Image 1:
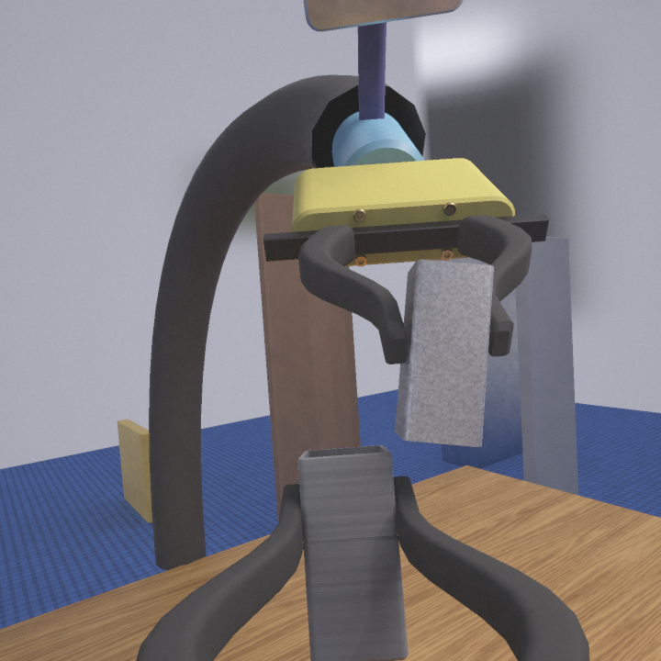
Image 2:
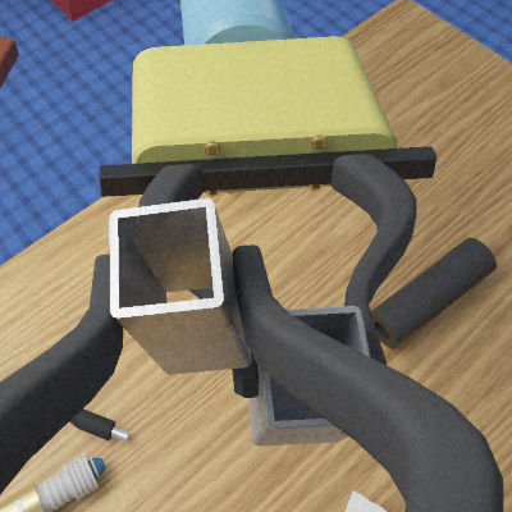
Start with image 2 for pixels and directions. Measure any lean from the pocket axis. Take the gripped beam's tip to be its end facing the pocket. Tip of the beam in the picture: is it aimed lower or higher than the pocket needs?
lower
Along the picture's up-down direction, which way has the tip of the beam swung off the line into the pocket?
Downward
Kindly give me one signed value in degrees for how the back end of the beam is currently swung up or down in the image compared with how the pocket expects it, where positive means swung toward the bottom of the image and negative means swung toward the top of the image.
-3°
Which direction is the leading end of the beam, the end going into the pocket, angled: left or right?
right
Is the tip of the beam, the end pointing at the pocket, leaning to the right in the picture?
Yes
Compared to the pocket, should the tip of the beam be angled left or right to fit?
Left.
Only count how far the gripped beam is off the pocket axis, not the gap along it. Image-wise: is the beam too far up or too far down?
Too far up
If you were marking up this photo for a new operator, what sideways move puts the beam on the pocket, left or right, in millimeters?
Right, 25 mm
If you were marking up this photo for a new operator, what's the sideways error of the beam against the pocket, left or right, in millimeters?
Left, 25 mm
